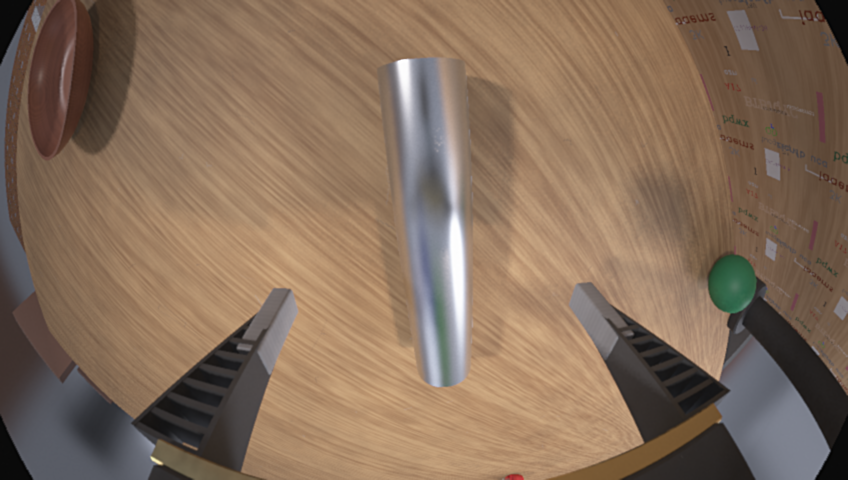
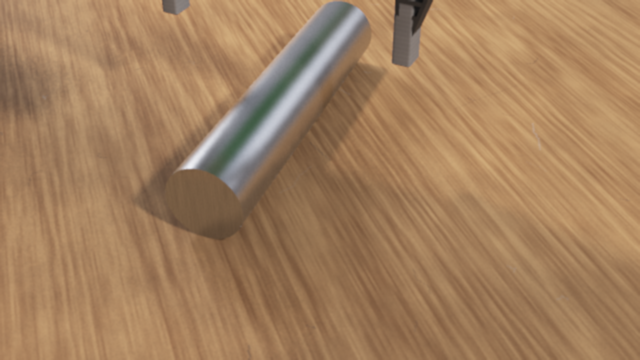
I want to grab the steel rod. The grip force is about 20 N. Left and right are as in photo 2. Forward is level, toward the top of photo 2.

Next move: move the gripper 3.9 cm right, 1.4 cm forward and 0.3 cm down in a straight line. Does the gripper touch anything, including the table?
No.
